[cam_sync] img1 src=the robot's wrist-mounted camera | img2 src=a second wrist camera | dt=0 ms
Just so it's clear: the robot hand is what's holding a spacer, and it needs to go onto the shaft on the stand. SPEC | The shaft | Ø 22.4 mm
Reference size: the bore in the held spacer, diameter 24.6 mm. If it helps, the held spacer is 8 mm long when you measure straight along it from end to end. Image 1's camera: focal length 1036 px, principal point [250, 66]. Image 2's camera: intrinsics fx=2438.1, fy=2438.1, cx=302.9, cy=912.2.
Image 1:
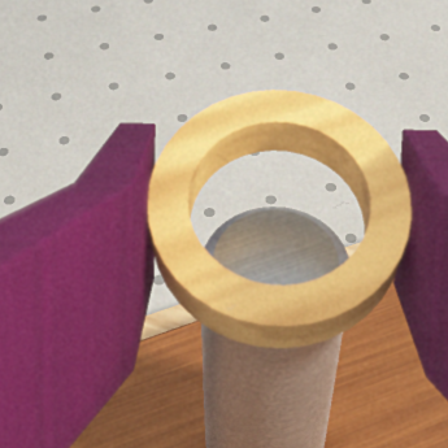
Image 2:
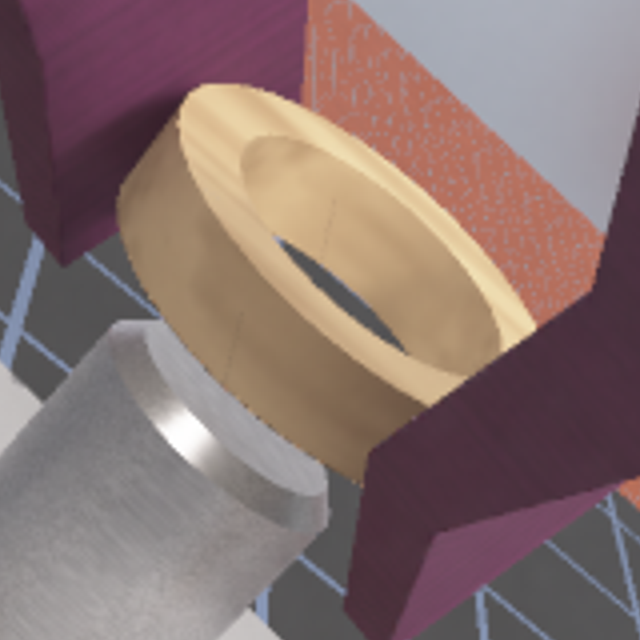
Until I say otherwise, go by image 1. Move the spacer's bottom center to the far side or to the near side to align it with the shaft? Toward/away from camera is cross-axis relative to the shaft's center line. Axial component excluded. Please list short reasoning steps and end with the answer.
Image 1: bottom at [277, 226], shaft at [275, 261]
Image 2: bottom at [309, 333], shaft at [238, 407]
Let g be the gap along the axis, d the offset away from image 1's camera, and s the offset to the right in image 1
s ≈ -0.1 mm
In image 1 it looks 4.9 mm out along the axis: 0.54 g + 0.84 d = 4.9
In image 2 it looks 7.7 mm out along the axis: 0.95 g + 0.27 d - 0.12 s = 7.7
Solving: g = 7.9 mm, d = 0.8 mm
Answer: Near side
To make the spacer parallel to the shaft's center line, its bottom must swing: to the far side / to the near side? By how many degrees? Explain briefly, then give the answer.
If it were straight, the spacer would be seen about 35° from end-on
It's seen about 26° from end-on
Its tail end leans 35 - 26 = 9° to the near side, so its bottom points to the far side
Answer: Near side, 9 degrees
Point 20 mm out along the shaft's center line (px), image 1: [281, 178]
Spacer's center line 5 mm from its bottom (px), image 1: [278, 210]
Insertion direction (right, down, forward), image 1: [-0.02, 0.69, 0.73]
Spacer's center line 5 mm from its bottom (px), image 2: [349, 285]
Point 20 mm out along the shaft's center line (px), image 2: [415, 214]
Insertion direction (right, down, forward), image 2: [-0.66, 0.62, 0.42]
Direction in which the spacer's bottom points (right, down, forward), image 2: [-0.60, 0.59, 0.54]
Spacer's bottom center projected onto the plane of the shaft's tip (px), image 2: [241, 407]
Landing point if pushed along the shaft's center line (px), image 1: [275, 257]
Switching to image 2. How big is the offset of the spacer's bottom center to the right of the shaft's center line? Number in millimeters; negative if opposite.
0.2
